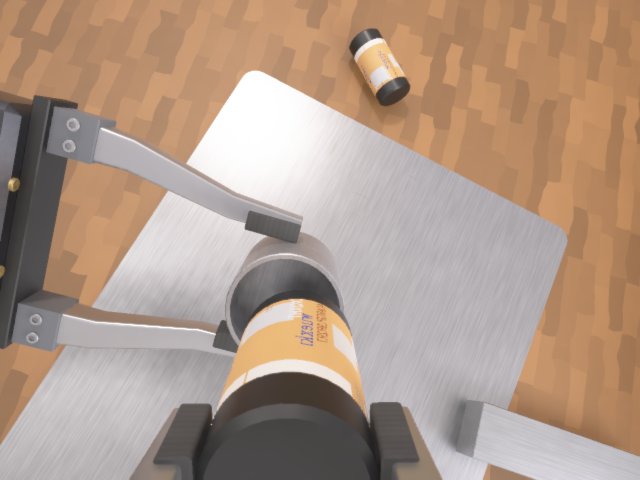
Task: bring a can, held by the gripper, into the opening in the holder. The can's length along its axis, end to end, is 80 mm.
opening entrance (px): x=285, y=312
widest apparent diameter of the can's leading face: 95 px
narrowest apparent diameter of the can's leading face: 89 px
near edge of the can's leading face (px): x=303, y=294
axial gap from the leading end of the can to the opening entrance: 5.0 mm
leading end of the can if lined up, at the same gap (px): x=284, y=317
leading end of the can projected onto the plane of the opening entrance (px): x=298, y=334
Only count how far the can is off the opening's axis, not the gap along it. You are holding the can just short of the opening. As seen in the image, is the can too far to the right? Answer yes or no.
Yes
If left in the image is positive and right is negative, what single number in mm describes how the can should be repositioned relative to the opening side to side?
+5.8 mm
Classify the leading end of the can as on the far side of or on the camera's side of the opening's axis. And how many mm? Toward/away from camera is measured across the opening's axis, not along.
far side, 8.0 mm
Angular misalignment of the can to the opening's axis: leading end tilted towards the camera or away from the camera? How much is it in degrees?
0 degrees
